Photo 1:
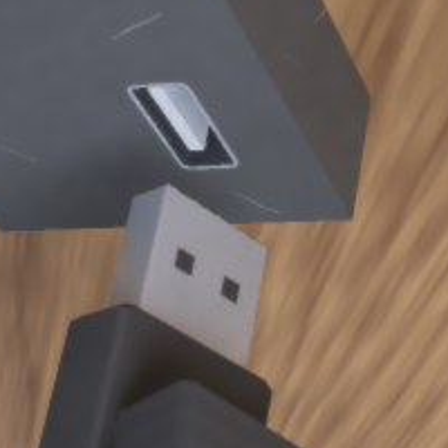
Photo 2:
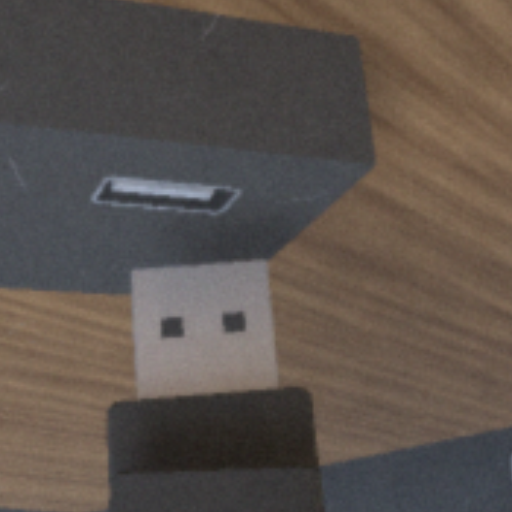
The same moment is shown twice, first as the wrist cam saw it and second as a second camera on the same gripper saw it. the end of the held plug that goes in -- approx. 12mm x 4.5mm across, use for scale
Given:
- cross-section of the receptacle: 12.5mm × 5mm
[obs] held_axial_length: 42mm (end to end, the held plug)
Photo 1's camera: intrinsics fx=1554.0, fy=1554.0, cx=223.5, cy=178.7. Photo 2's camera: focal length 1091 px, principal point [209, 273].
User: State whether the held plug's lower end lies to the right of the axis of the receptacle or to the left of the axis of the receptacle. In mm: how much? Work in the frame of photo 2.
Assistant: Right, 2.6 mm

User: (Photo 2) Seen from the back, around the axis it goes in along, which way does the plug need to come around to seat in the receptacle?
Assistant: Clockwise

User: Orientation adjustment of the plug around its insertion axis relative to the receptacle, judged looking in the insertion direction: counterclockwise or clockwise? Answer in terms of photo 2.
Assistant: clockwise

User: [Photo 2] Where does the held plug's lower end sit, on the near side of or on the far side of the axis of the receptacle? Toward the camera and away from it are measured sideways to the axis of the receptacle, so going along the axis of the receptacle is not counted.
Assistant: Near side

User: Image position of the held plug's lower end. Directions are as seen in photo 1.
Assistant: [201, 221]

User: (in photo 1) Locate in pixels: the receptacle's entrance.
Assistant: [184, 127]

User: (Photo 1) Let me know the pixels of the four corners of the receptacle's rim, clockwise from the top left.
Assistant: [129, 88], [183, 84], [236, 164], [185, 166]

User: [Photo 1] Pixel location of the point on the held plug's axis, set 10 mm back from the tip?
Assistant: [179, 328]

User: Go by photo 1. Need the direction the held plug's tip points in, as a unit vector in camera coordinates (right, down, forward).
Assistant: [0.17, -0.85, 0.50]

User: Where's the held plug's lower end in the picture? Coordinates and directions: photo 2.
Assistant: [200, 271]

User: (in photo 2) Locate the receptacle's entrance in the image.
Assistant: [166, 195]

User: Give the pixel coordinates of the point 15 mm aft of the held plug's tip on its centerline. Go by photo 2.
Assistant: [212, 437]

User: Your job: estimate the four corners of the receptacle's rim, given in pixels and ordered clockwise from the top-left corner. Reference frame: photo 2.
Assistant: [109, 177], [238, 190], [219, 211], [94, 200]

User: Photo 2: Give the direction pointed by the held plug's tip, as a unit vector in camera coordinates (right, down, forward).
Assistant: [-0.07, -0.93, 0.35]

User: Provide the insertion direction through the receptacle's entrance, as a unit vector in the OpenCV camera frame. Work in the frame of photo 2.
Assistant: [-0.07, -0.93, 0.35]

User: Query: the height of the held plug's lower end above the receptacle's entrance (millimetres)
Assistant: 8.5 mm

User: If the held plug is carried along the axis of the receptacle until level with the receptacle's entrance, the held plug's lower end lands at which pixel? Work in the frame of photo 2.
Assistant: [193, 185]

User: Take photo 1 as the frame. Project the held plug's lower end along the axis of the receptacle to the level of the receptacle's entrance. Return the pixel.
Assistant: [219, 136]

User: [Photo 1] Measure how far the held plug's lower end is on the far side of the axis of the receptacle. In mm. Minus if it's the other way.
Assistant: 0.3

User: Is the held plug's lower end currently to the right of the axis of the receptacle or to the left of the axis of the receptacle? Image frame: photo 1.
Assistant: Right

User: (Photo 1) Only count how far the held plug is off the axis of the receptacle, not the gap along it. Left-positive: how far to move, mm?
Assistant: 3.1 mm
